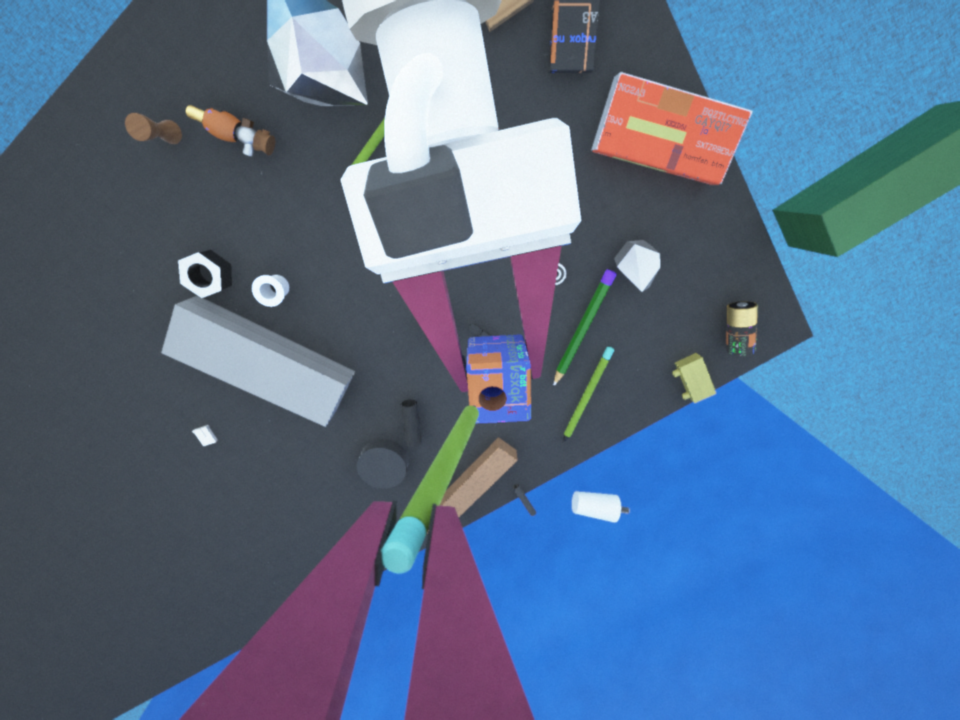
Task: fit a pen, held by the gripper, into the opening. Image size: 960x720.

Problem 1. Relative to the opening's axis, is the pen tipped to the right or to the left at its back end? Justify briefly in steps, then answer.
Leading end at (474, 405)
50 mm back along its center line: (457, 439)
If it were straight, that would be at (473, 468)
The difference has a component of 15.3 px to the left
At about 2.42 px/mm, that's 15.3 / 2.42 = 6.3 mm
Its back end leans asin(6.3 / 50) = 7° that way, so its leading end points to the right
So: left
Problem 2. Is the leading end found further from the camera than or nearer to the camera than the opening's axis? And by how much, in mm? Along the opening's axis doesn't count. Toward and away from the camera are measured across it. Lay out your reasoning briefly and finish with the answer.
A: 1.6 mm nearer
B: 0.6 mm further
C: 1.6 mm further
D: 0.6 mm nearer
Leading end at (474, 405), opening at (492, 398)
Gap along the axis ≈ 9.9 mm
Pushed straight in, it lands at (474, 396)
Its miss has a component of 2.6 px nearer to the camera
Scale that way ≈ 1.59 px/mm
Offset = 2.6 / 1.59 = 1.6 mm
So: A
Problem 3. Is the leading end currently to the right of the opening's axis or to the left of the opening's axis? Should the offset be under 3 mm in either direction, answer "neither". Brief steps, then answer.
Leading end at (474, 405), opening at (492, 398)
Gap along the axis ≈ 9.9 mm
Pushed straight in, it lands at (474, 396)
Its miss has a component of 17.5 px to the left
Scale that way ≈ 1.83 px/mm
Offset = 17.5 / 1.83 = 9.6 mm
So: left
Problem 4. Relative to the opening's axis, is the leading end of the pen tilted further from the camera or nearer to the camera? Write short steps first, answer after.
Leading end at (474, 405)
50 mm back along its center line: (457, 439)
If it were straight, that would be at (473, 468)
The difference has a component of 25.4 px nearer to the camera
At about 1.97 px/mm, that's 25.4 / 1.97 = 12.9 mm
Its back end leans asin(12.9 / 50) = 15° that way, so its leading end points further from the camera
So: further
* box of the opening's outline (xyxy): [478, 386, 506, 411]
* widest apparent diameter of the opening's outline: 29 px
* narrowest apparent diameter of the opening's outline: 25 px
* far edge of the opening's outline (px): (492, 411)
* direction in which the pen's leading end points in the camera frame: [0.14, -0.17, 0.98]
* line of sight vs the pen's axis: 18°
